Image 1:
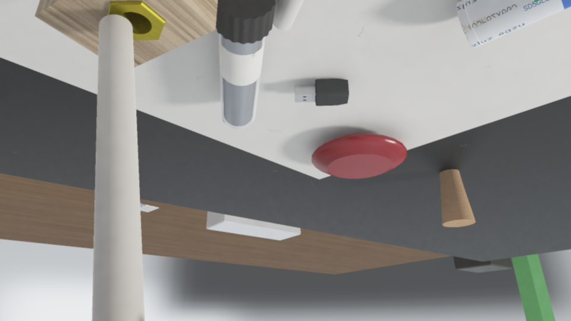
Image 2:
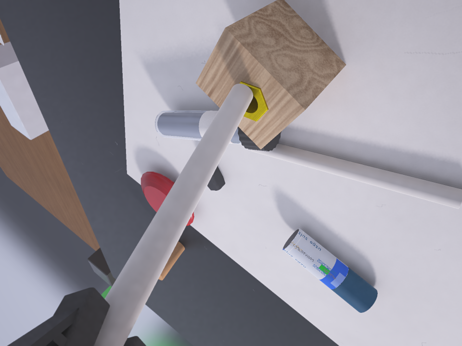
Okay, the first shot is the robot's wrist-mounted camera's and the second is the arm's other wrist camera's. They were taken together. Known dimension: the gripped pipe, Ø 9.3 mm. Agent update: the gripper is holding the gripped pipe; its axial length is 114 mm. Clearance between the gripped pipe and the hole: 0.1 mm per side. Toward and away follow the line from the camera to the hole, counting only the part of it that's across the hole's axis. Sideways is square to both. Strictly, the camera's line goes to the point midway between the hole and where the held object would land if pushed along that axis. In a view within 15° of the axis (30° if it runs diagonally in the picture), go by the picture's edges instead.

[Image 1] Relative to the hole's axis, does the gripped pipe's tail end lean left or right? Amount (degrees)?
Right, 8 deg

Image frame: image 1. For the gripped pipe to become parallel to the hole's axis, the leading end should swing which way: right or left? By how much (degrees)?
Right, 8 deg

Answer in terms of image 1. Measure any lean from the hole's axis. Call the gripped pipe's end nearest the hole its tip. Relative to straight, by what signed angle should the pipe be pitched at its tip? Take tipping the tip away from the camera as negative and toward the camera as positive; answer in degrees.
+13°

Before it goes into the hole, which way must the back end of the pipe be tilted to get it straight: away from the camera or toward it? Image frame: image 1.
The back end must be tilted 13° away from the camera.

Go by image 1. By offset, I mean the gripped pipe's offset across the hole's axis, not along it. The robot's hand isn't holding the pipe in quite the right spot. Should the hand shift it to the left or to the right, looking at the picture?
It should shift it to the right.

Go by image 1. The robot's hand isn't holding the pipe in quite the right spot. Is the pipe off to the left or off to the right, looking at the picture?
It's off to the left.
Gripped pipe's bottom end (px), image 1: (116, 27)
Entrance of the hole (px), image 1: (135, 23)
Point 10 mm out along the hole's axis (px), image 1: (130, 49)
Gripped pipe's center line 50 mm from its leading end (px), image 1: (117, 166)
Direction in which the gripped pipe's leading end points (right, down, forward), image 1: [-0.23, -0.82, 0.52]
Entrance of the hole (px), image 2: (248, 102)
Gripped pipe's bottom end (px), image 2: (242, 93)
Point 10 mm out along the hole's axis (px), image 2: (234, 114)
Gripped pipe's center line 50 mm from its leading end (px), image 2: (187, 190)
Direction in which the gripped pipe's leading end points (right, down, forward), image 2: [0.36, -0.75, 0.56]
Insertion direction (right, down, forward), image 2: [0.56, -0.59, 0.58]
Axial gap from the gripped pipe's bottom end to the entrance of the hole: 2.4 mm
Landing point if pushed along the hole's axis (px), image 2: (245, 91)
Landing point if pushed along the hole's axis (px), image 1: (117, 21)
